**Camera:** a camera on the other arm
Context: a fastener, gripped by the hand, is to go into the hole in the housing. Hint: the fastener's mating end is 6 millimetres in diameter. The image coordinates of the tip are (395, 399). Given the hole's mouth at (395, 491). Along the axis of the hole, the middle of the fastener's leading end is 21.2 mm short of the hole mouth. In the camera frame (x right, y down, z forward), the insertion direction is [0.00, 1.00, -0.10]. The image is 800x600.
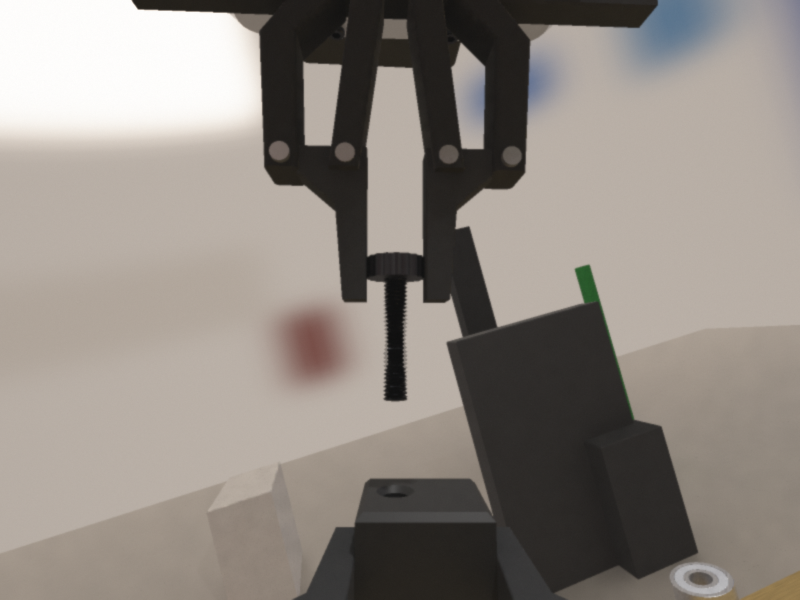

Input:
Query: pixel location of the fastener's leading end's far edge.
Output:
(395, 398)
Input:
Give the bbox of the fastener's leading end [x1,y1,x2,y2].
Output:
[383, 398, 407, 401]
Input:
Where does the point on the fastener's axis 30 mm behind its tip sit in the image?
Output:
(395, 276)
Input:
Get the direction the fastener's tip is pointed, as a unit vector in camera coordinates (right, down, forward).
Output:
[0.00, 1.00, -0.10]
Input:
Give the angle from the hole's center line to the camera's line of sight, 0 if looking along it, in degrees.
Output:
72 deg
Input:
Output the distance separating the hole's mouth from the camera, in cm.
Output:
11.4 cm
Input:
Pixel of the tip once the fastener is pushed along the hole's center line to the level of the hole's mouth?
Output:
(395, 491)
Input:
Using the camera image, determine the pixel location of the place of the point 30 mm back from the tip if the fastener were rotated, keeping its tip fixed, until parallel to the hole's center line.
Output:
(395, 276)
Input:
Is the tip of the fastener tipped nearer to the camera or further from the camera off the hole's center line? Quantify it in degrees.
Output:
0 deg
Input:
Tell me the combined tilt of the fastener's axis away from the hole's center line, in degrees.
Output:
0 deg
